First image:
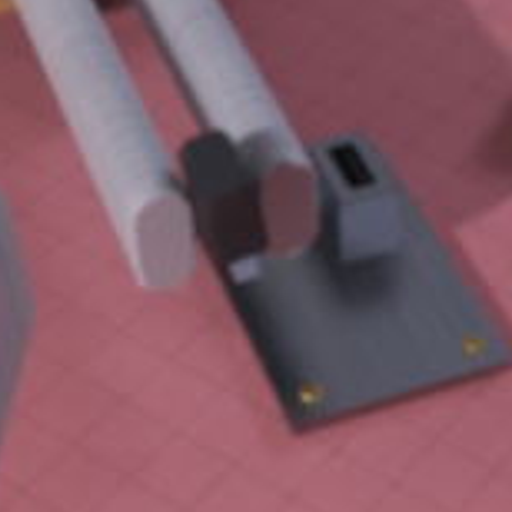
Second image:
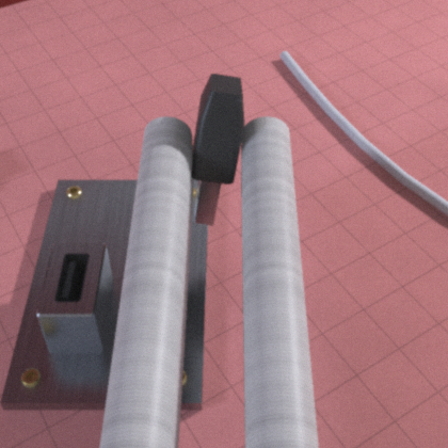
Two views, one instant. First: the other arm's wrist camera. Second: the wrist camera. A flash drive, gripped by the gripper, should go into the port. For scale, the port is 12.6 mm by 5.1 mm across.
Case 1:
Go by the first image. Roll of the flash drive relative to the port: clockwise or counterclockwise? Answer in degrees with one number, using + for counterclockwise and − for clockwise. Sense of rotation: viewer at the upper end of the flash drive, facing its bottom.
0
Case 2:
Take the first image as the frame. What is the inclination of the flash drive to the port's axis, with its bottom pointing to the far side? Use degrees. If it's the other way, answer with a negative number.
20
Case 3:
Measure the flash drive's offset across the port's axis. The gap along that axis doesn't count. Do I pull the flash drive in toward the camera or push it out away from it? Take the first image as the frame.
Push it out away from the camera, 25 mm.
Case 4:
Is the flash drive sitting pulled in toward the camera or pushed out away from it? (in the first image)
Pulled in toward the camera, 25 mm.
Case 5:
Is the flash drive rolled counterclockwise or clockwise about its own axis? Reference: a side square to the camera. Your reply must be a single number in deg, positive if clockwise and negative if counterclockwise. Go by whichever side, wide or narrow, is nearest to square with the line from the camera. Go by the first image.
-8
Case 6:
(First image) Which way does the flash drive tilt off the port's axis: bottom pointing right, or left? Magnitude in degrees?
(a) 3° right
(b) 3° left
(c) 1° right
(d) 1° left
a
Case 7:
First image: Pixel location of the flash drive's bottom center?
(236, 251)
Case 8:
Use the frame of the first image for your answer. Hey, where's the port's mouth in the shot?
(351, 165)
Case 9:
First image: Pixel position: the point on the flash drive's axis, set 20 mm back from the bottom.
(223, 198)
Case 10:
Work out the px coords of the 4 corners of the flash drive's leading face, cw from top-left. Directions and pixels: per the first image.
(213, 228), (236, 219), (260, 275), (236, 284)
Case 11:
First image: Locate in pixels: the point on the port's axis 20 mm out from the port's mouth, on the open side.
(350, 81)
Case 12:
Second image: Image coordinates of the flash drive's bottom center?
(204, 212)
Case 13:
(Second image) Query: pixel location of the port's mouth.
(72, 277)
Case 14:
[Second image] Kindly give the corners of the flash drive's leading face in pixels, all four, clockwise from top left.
(195, 198), (213, 201), (213, 226), (194, 224)
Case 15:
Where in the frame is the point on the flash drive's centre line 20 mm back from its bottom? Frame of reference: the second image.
(217, 135)
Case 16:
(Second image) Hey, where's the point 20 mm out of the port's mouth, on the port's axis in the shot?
(56, 216)
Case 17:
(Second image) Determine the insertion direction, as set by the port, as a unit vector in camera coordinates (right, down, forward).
[0.00, 0.72, 0.69]
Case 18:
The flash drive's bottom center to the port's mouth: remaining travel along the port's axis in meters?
0.002 m
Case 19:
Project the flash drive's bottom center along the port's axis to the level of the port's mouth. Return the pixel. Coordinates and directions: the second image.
(204, 218)
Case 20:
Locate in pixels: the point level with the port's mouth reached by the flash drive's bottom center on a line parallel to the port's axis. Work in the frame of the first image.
(237, 261)
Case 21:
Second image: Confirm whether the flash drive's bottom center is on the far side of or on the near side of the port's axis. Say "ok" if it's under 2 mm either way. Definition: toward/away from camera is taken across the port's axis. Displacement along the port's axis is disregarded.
far side
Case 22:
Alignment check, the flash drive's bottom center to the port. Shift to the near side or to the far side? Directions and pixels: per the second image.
near side
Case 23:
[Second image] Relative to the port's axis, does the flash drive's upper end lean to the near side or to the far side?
far side
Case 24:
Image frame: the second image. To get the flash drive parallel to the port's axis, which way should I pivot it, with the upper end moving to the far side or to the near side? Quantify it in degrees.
16° to the near side
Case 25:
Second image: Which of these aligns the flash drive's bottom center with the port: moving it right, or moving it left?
left
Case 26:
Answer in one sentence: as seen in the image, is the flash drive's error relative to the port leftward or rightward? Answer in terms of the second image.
Its error is rightward.
